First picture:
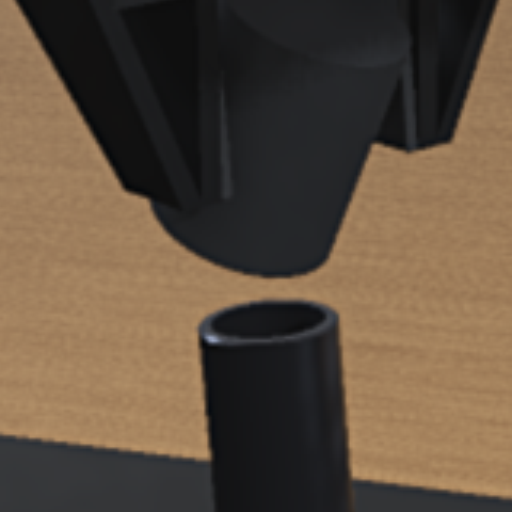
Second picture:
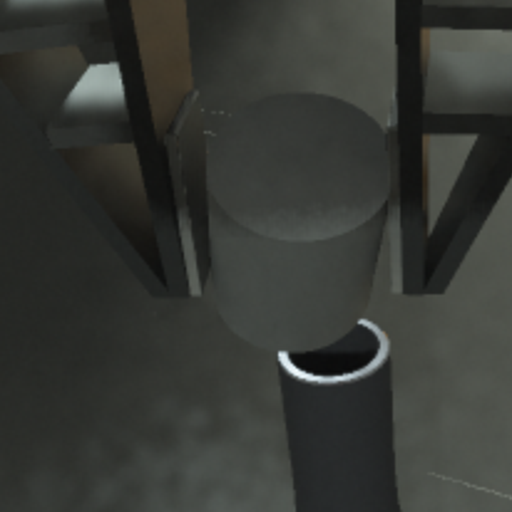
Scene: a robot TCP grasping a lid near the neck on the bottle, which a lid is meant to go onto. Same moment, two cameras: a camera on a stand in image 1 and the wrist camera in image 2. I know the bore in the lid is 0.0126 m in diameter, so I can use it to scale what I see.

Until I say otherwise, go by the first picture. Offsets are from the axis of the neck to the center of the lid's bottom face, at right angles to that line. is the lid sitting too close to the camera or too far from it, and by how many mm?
too close to the camera, 4 mm

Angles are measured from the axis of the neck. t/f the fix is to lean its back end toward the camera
false

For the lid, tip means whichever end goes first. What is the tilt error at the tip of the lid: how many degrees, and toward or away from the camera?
16° away from the camera

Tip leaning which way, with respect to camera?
Away from the camera.

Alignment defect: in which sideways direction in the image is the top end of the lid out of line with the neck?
Right

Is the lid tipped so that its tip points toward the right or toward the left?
Its tip points toward the left.

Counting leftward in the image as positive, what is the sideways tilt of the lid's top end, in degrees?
-21°

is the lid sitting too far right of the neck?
no

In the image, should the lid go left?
No

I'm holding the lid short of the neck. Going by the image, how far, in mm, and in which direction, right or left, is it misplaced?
2 mm, left
